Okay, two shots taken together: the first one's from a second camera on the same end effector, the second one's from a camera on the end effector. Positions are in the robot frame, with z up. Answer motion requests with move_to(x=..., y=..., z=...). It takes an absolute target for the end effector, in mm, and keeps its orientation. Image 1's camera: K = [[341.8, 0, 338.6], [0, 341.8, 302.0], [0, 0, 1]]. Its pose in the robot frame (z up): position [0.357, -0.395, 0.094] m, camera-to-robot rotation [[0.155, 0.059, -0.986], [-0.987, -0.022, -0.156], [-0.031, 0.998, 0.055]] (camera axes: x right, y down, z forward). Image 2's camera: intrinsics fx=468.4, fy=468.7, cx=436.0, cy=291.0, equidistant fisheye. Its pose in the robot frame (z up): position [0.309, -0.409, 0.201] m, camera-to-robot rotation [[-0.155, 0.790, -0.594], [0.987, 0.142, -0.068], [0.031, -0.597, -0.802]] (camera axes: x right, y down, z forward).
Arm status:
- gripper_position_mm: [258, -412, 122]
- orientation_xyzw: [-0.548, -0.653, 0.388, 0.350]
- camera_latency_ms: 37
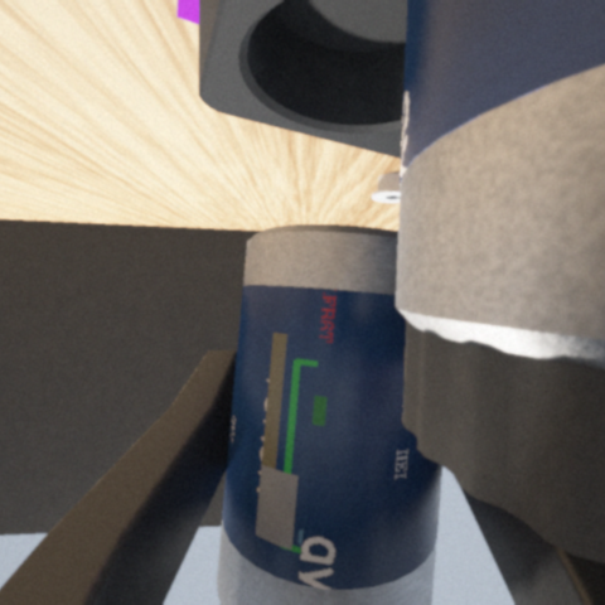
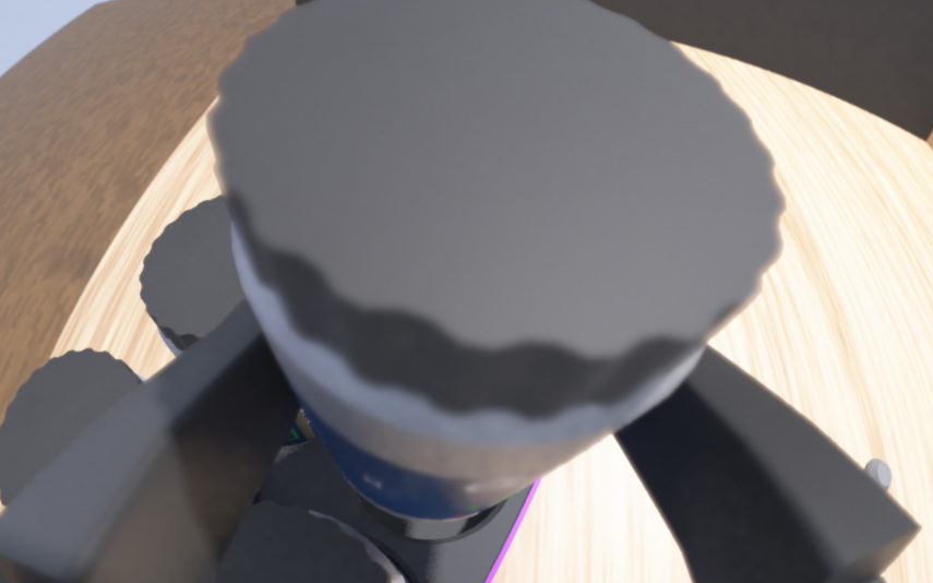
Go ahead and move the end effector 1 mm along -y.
move_to(x=258, y=-413, z=122)
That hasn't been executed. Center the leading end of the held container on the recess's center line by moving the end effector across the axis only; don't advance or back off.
move_to(x=255, y=-412, z=122)
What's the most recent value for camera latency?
37 ms
